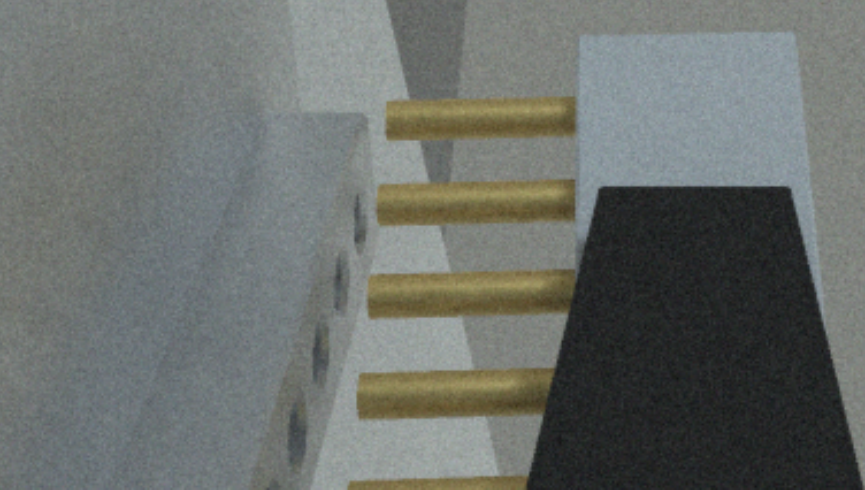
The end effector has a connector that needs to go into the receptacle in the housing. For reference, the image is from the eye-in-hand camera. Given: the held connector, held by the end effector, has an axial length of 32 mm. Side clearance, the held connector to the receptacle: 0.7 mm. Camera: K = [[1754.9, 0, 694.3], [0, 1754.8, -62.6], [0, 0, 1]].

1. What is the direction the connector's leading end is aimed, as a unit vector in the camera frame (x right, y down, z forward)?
[-1.00, 0.02, -0.04]

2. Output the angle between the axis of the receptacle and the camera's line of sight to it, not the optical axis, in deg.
78°

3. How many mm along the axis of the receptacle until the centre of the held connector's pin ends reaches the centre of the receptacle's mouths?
2 mm

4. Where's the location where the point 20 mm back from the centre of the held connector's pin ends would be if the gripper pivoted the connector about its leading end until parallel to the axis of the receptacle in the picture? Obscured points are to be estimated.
x=645, y=296

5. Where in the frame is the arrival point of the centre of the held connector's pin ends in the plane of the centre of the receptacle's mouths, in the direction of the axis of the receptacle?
x=340, y=296

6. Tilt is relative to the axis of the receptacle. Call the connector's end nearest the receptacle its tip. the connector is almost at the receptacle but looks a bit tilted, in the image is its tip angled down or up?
its tip is angled down.

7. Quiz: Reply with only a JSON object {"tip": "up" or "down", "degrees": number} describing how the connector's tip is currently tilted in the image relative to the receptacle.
{"tip": "down", "degrees": 2}

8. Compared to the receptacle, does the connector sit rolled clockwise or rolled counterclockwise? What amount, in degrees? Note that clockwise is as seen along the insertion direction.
counterclockwise, 21°

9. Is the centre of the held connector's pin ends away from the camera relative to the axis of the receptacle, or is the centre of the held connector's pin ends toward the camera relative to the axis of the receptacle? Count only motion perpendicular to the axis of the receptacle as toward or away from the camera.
away

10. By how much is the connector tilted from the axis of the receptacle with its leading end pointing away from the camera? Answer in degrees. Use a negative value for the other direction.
-2

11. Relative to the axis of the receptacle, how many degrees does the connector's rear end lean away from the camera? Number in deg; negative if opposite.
2
